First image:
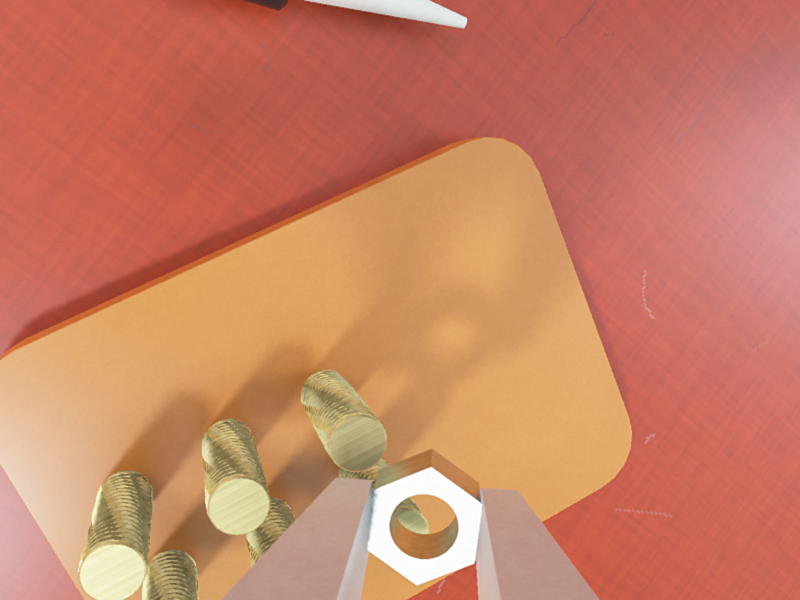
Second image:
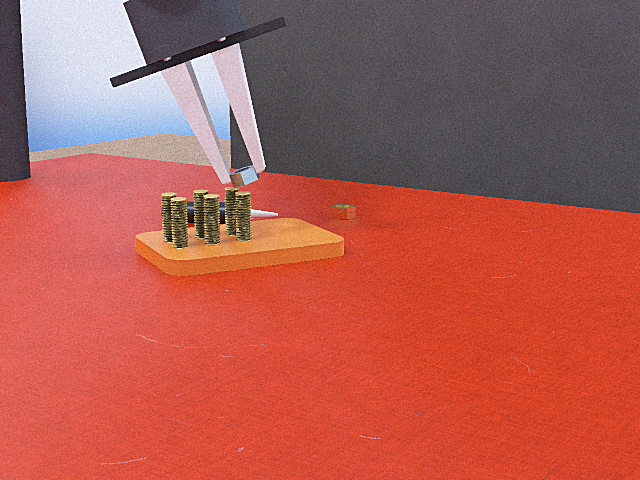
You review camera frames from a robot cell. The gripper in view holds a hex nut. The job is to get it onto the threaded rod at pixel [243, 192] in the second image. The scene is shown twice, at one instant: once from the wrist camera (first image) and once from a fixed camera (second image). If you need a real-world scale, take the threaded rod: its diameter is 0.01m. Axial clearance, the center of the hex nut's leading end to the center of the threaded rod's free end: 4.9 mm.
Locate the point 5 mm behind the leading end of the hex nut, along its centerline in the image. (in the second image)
x=244, y=175
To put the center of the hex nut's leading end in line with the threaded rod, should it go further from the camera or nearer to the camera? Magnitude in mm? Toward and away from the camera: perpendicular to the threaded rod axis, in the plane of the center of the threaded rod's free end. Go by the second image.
nearer, 7.5 mm
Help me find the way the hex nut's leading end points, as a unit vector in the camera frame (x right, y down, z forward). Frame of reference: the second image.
[0.33, 0.92, 0.22]
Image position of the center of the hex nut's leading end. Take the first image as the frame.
x=425, y=503
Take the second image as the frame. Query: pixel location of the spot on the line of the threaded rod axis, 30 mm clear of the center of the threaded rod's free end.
x=241, y=143
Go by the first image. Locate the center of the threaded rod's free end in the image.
x=402, y=536
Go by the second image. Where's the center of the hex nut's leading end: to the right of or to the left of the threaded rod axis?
right
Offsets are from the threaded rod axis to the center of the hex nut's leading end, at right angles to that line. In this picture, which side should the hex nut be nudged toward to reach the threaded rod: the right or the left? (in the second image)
It should be nudged toward the left.
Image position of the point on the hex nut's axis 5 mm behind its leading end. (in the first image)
x=424, y=516
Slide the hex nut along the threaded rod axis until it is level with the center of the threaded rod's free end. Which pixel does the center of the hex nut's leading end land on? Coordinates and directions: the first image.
x=416, y=491
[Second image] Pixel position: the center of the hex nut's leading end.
x=247, y=182
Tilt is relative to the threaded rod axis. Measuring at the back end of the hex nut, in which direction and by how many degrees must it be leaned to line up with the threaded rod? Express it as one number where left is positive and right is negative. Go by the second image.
-19°
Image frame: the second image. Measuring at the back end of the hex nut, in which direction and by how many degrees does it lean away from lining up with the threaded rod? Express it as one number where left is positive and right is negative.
+19°
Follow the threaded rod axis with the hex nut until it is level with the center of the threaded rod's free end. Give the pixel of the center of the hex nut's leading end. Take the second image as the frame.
x=247, y=190
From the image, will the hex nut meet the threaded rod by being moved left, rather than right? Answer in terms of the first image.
Yes
